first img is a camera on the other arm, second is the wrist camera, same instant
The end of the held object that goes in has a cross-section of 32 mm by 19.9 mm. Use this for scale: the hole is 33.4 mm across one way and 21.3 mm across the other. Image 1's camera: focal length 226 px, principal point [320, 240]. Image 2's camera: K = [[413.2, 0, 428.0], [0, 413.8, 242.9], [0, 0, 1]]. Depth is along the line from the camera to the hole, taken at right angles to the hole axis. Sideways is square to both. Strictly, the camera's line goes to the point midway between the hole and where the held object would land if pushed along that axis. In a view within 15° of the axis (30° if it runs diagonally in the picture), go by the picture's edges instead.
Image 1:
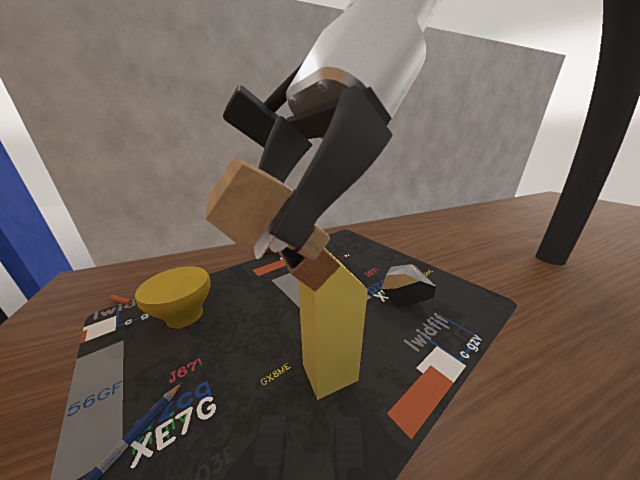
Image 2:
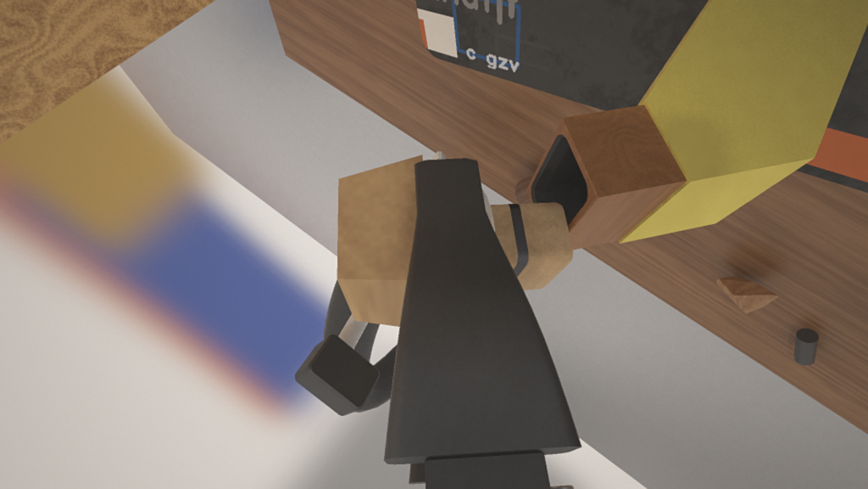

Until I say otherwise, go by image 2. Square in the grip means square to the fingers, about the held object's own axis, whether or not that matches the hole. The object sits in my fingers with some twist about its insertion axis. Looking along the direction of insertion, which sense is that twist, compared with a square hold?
Clockwise
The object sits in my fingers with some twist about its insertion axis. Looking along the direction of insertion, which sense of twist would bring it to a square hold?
Counterclockwise
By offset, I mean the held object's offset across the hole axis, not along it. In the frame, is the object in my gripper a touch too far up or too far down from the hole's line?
down
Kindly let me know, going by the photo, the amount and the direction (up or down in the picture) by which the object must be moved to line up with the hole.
Up, 17 mm
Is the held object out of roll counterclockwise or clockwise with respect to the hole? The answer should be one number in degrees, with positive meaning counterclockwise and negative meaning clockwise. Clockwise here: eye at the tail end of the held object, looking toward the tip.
0
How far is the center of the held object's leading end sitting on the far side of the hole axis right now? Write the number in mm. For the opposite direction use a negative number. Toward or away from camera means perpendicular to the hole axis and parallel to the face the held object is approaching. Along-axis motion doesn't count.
7
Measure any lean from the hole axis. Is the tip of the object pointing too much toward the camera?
Yes
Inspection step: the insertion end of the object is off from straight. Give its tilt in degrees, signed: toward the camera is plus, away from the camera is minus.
3°
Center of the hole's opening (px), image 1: [295, 248]
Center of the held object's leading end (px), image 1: [313, 240]
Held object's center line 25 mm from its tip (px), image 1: [285, 222]
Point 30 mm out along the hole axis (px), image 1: [266, 223]
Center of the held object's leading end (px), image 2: [551, 248]
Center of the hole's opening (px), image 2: [555, 192]
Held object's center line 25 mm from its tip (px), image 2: [477, 251]
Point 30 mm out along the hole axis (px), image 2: [464, 209]
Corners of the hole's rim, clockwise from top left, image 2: [561, 131], [589, 194], [550, 244], [530, 191]
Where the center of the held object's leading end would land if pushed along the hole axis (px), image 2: [556, 247]
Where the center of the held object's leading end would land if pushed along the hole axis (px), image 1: [315, 242]
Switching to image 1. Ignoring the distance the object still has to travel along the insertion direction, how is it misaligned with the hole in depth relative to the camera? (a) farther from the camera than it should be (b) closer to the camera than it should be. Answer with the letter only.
b
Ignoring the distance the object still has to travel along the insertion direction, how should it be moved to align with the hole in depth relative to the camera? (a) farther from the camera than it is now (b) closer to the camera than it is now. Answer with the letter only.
a
